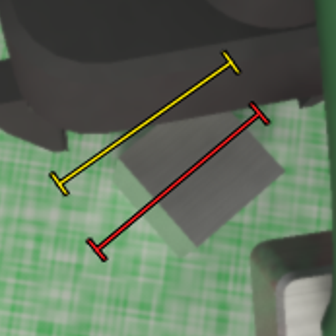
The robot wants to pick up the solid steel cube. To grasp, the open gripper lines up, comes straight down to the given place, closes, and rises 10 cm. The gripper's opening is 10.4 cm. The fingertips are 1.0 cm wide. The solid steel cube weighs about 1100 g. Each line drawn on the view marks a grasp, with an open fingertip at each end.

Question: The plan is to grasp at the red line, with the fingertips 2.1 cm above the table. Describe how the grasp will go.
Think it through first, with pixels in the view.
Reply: Open fingertips: (96, 249) and (259, 113)
Way in: clear.
The fingers overlap it by 3.1 cm from their tips.
Width at the pads: 5.1 cm
Once gripped, the pads press on it head-on.
Weight: about 1100 g
Center of mass: (192, 176), 0.3 cm horizontally from the middle of where it's gripped
The pads can hold that.
Answer: It's held firmly, and lifts cleanly.
